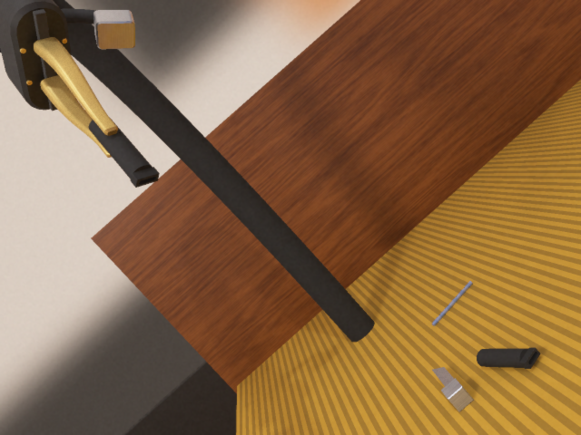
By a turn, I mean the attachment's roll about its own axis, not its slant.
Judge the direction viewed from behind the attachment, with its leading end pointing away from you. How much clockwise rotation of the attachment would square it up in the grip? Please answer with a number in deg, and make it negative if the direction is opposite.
9
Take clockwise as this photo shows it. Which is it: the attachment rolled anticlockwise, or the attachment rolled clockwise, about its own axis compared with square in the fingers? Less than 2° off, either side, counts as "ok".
clockwise
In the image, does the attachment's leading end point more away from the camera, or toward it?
toward
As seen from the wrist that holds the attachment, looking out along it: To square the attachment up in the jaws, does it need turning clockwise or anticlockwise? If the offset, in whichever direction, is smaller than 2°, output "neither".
clockwise
